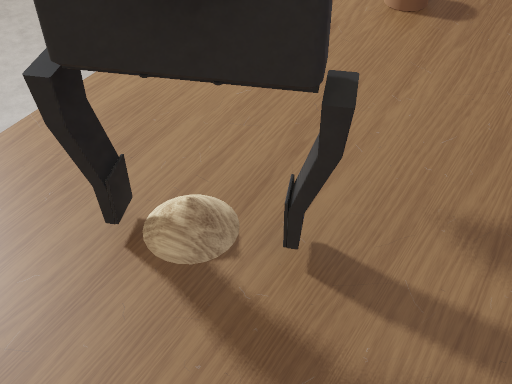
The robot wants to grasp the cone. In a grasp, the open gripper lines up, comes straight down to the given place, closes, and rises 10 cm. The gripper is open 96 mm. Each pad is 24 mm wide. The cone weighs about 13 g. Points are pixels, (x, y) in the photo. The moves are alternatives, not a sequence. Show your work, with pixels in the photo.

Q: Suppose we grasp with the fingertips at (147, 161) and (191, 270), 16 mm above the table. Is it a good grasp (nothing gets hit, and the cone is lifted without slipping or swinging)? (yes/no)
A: Way in: clear.
The fingers overlap it by 8 mm from their tips.
They meet a corner or a slope.
That's too steep for friction to hold.
Answer: no

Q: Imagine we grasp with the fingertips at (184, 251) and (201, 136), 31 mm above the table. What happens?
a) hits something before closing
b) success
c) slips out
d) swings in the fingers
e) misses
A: Way in: clear.
Between the pads: nothing. They close 7 mm short of it.
Answer: e
